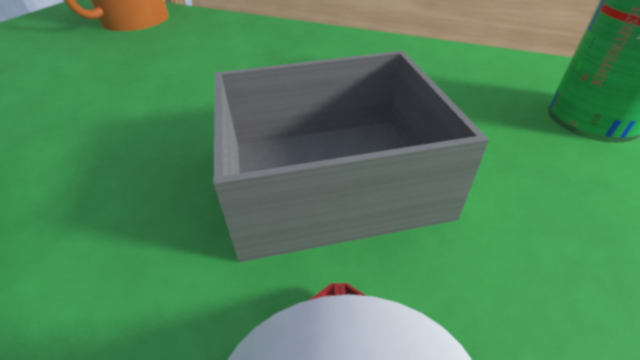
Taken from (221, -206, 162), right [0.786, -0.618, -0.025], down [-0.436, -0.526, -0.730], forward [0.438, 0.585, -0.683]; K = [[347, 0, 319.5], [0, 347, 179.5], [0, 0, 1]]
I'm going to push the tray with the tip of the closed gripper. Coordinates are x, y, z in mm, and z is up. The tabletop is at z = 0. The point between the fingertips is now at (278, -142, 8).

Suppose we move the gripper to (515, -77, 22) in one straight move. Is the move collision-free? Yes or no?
No

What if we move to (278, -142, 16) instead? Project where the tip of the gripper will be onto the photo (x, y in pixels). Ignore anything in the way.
(339, 284)

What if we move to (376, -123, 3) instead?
(435, 188)
